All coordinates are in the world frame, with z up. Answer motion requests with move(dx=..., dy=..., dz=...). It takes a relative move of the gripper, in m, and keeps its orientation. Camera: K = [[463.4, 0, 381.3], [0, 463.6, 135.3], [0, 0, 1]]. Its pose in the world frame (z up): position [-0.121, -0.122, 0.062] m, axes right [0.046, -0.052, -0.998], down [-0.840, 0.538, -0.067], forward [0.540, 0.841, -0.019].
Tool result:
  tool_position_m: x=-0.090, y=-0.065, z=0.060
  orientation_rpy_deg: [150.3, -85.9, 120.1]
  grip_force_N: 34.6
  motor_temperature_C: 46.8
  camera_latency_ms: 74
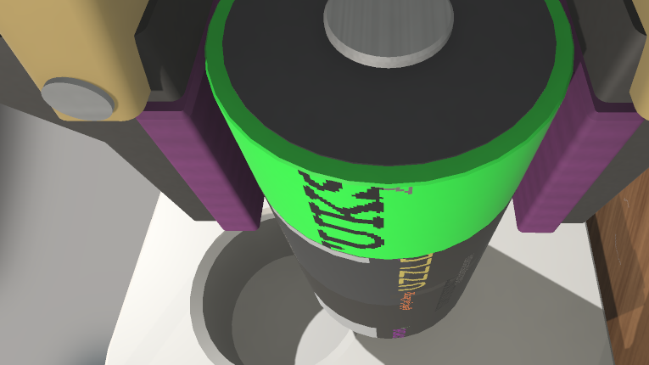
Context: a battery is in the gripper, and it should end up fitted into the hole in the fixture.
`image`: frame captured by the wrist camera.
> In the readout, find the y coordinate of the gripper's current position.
-0.065
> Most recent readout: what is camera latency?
74 ms
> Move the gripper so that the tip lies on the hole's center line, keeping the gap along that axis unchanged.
move(dx=-0.006, dy=0.000, dz=0.022)
